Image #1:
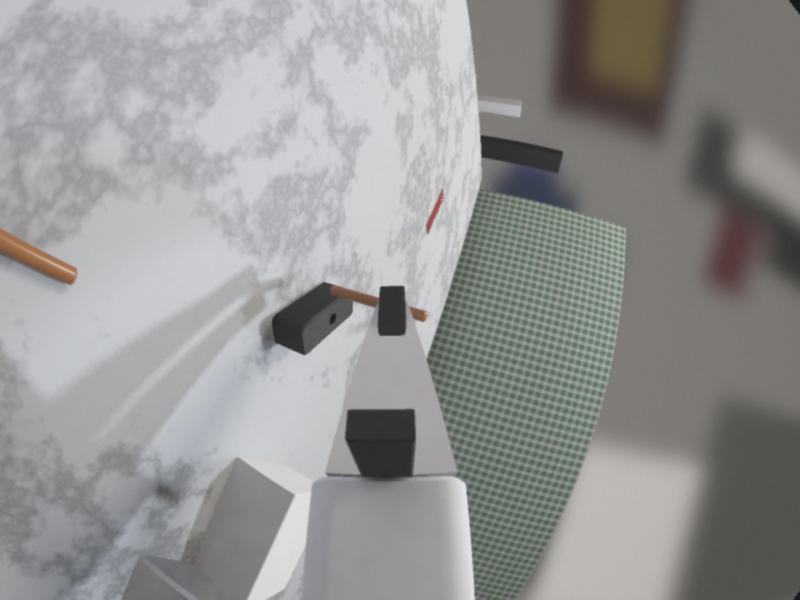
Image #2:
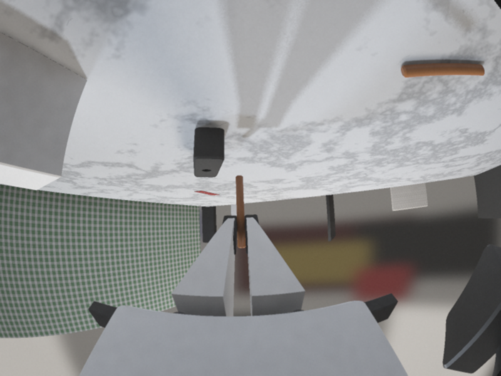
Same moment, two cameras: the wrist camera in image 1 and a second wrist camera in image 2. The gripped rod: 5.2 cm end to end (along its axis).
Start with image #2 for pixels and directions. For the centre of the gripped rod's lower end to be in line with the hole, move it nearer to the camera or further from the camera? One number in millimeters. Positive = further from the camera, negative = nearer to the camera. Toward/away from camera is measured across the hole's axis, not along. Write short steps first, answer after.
Image #2: tip at (239,175), hole at (206,170)
Image #1: tip at (332,289), hole at (333,319)
Let g be the gap along the axis, d the offset away from image #2's camera, and s the offset to the right in image #2
s ≈ 24.4 mm
In image #2 it looks 3.6 mm out along the axis: 0.97 g + 0.25 d - 0.02 s = 3.6
In image #1 it looks -14.7 mm across the axis (down is positive): -0.72 d - 0.7 s = -14.7
Solving: g = 5.1 mm, d = -3.3 mm
=> 3.3
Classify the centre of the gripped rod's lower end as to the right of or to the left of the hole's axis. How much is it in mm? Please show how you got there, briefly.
Tip at (239,175), hole at (206,170)
Gap along the axis ≈ 5.1 mm
Pushed straight in, it lands at (239,169)
Its miss has a component of 32.6 px to the right
Scale that way ≈ 1.34 px/mm
Offset = 32.6 / 1.34 = 24.3 mm
=> right, 24.3 mm
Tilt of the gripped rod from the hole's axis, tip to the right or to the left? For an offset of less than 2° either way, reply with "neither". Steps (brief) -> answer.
Tip at (239,175)
50 mm back along its center line: (241,244)
If it were straight, that would be at (241,244)
The difference has a component of 0.0 px to the right
At about 1.39 px/mm, that's 0.0 / 1.39 = 0.0 mm
Its rear end leans asin(0.0 / 50) = 0° that way
=> neither
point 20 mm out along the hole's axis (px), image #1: (362,329)
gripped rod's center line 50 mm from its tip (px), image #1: (421,315)
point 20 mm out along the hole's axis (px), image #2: (206,197)
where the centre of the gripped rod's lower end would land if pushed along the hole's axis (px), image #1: (325,287)
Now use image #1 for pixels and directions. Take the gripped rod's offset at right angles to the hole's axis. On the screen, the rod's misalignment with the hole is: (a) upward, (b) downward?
(a) upward
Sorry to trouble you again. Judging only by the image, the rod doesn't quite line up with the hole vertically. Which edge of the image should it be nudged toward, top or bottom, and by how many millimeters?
Bottom, 15.6 mm
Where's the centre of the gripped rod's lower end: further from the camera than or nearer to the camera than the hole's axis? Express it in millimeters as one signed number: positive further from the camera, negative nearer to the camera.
-19.0
